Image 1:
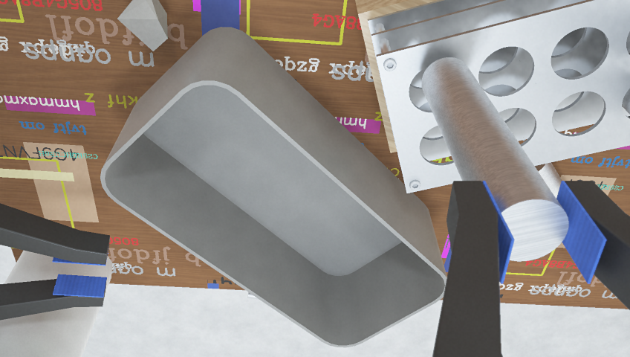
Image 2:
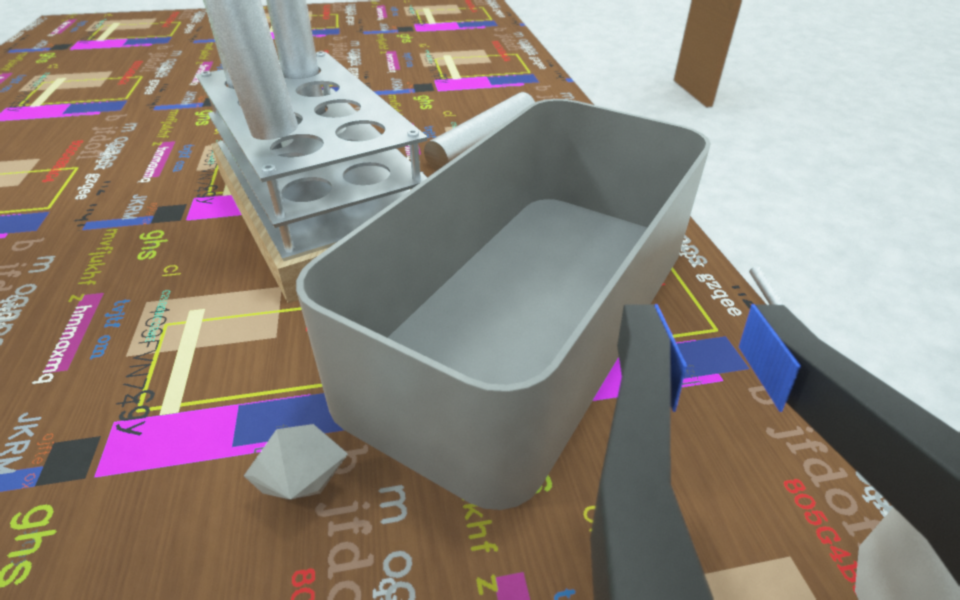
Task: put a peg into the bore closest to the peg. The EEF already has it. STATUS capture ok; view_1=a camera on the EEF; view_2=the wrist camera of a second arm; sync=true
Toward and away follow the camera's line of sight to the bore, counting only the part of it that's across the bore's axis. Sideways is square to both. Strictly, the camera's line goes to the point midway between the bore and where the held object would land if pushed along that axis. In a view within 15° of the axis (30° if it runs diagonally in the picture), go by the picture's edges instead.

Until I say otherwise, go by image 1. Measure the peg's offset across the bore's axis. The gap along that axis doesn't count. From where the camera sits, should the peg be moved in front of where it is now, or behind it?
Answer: behind

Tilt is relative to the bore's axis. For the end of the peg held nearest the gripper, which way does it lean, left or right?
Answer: right

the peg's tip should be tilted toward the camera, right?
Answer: yes

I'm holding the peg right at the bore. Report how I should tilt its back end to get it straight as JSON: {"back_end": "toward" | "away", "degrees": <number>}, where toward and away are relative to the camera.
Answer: {"back_end": "away", "degrees": 3.8}

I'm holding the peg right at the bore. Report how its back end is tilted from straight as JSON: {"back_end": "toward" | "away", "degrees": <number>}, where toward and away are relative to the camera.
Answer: {"back_end": "toward", "degrees": 3.8}

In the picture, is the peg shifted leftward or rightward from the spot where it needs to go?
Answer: It's shifted rightward.

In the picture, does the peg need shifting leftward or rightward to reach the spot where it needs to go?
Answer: It needs shifting leftward.

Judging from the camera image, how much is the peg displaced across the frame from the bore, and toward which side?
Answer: 6.1 mm toward the right
